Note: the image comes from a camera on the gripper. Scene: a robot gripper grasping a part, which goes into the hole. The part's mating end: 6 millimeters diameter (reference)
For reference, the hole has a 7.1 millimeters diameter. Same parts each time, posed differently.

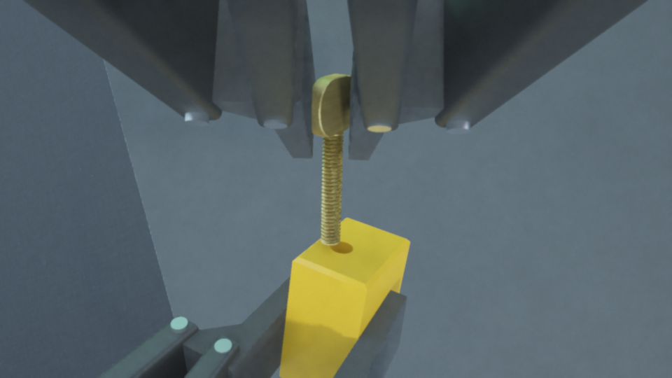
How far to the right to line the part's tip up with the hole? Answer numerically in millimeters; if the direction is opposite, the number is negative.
3.6
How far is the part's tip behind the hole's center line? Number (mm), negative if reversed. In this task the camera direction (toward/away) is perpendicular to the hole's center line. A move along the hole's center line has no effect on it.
-0.7
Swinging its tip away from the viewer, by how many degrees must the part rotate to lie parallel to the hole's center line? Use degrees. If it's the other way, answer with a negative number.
4
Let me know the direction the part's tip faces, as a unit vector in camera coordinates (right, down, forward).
[-0.03, 0.94, 0.34]

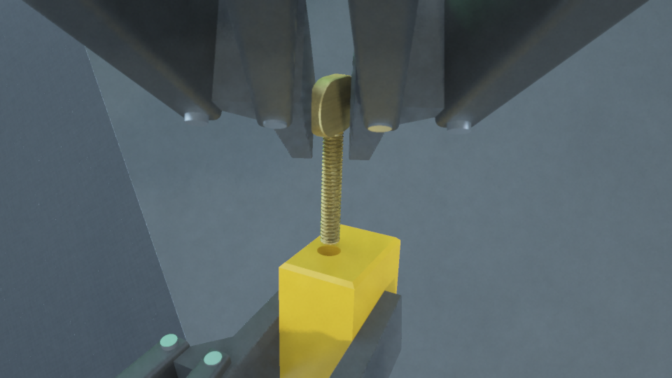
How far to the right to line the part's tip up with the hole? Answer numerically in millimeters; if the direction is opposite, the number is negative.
-0.2
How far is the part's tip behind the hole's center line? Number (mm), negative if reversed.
2.5
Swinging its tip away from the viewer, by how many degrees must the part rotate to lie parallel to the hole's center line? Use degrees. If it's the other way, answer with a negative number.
0
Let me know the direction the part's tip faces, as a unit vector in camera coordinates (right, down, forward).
[-0.03, 0.93, 0.35]

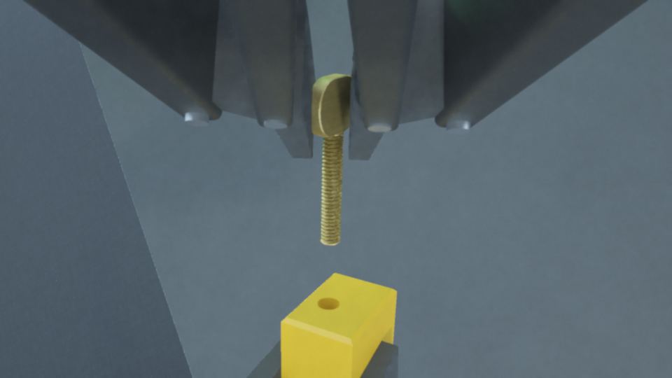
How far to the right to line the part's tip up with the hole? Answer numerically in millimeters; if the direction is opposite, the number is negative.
0.0
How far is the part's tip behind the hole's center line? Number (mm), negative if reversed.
0.0
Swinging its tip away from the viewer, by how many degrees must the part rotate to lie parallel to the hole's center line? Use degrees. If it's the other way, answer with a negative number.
0
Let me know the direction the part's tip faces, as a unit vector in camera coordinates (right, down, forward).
[-0.03, 0.94, 0.34]

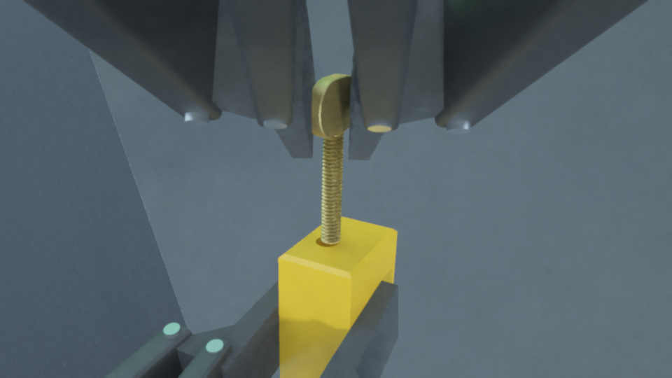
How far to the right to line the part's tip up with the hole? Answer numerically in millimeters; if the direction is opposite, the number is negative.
-1.0
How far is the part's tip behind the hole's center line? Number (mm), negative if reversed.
-1.4
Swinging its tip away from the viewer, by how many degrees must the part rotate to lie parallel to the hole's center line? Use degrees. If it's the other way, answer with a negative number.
0
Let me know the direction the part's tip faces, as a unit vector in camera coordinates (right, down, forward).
[-0.03, 0.93, 0.37]

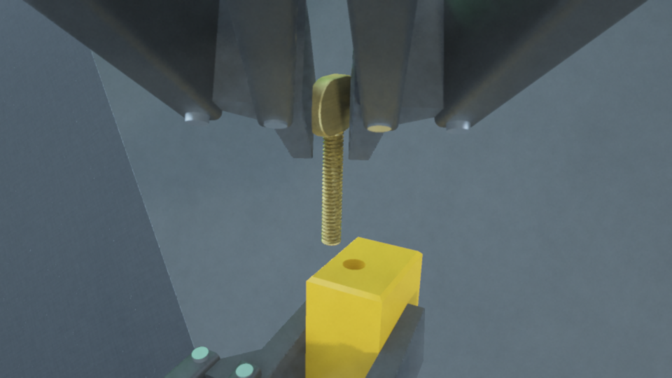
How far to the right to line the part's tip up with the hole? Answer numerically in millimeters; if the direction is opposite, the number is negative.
7.0
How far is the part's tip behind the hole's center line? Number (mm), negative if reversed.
-0.4
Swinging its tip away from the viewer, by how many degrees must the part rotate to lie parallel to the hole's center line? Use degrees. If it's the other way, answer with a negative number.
0
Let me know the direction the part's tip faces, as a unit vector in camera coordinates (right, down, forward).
[-0.02, 0.94, 0.34]

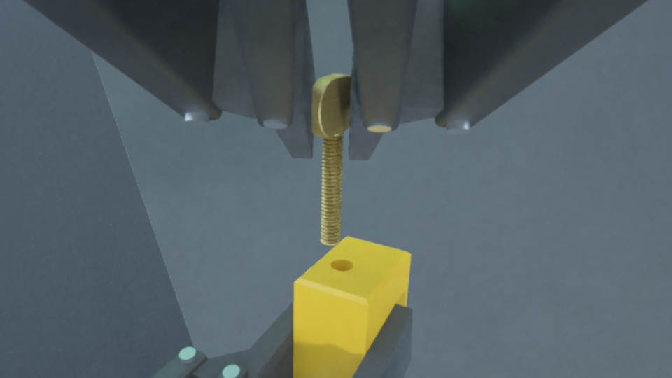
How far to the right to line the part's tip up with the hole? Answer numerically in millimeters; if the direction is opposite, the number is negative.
3.8
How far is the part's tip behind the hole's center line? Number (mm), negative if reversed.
-0.2
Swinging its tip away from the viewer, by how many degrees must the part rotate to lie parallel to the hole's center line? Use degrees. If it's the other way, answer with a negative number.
2
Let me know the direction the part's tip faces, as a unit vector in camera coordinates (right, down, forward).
[-0.03, 0.94, 0.34]

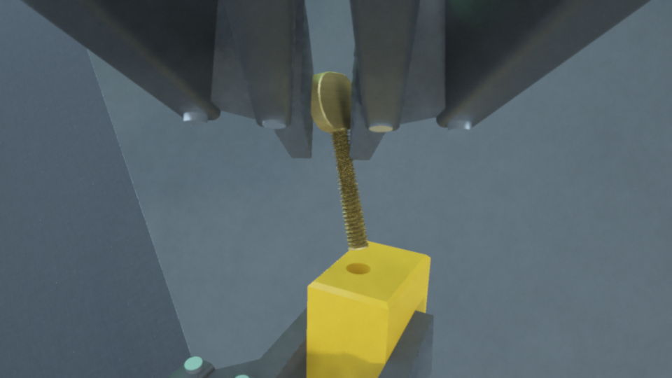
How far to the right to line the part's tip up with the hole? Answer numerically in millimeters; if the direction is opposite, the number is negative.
0.2
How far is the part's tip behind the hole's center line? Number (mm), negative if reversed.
-1.4
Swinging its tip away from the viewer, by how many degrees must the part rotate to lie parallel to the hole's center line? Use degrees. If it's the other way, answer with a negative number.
16
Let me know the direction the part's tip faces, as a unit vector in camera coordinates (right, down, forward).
[0.16, 0.99, 0.05]

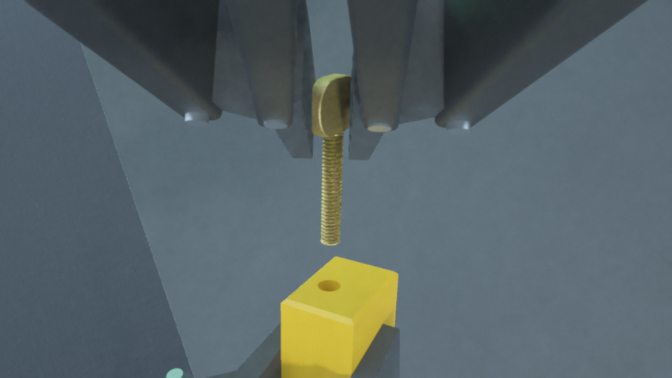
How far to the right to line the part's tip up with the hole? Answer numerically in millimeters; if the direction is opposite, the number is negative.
0.0
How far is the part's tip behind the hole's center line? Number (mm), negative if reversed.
0.3
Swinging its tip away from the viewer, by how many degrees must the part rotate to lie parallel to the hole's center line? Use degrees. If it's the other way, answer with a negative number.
0
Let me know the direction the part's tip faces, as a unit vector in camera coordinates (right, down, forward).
[-0.03, 0.94, 0.34]
